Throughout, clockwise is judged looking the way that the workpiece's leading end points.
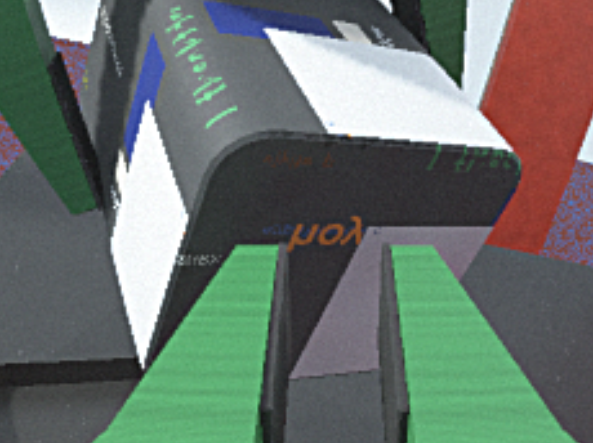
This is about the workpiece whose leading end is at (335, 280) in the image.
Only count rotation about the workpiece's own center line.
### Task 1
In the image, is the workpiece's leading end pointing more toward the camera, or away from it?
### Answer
toward
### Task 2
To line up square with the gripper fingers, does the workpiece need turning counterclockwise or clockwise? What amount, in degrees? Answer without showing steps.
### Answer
29° clockwise
